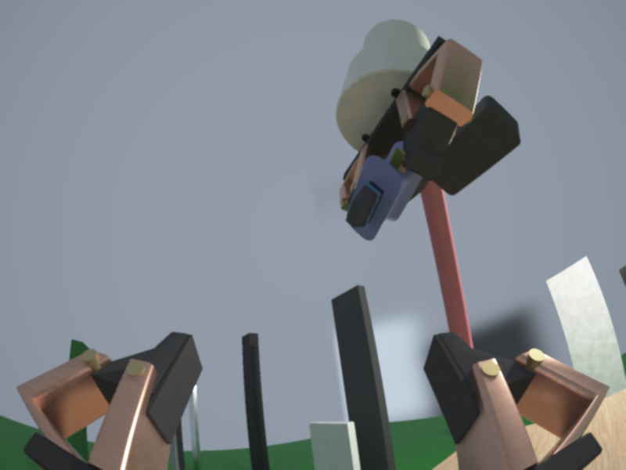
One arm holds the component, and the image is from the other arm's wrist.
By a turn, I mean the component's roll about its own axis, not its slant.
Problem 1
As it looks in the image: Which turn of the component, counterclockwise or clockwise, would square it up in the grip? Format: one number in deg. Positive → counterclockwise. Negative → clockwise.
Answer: -14.4
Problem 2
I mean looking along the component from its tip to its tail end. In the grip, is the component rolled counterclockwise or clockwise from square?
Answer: Counterclockwise
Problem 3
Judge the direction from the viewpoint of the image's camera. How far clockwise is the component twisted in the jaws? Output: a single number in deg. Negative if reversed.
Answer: -14.4
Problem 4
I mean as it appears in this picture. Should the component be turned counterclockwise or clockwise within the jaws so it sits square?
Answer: Clockwise
